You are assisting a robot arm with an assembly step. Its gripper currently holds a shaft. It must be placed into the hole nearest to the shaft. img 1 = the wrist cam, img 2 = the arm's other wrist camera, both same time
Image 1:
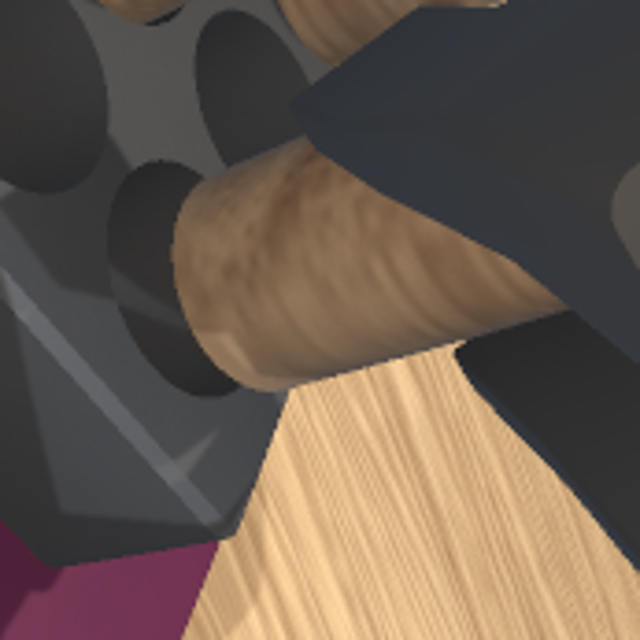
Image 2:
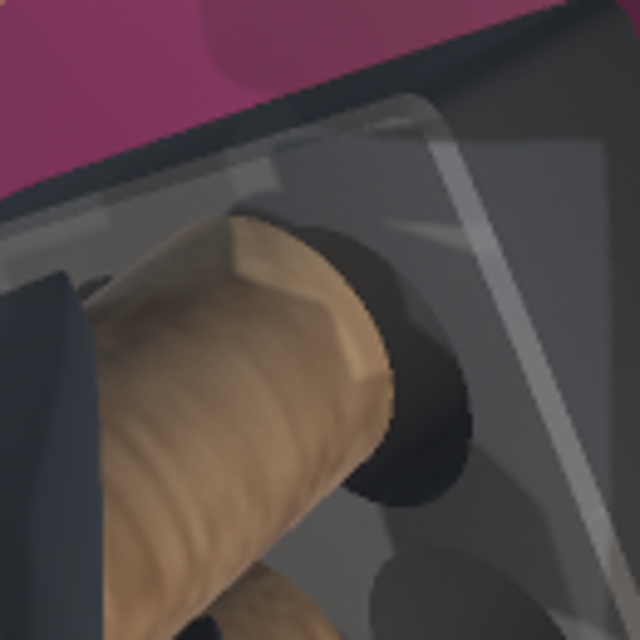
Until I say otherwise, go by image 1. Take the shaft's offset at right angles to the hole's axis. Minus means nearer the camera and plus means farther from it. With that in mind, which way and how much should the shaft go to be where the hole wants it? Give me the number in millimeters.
-6.3 mm
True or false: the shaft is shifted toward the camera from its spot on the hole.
False
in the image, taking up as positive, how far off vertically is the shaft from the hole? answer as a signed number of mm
-3.1 mm
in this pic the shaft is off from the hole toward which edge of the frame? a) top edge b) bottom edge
b
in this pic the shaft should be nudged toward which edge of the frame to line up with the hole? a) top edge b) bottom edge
a
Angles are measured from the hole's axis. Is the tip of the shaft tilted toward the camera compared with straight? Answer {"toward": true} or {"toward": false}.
{"toward": false}
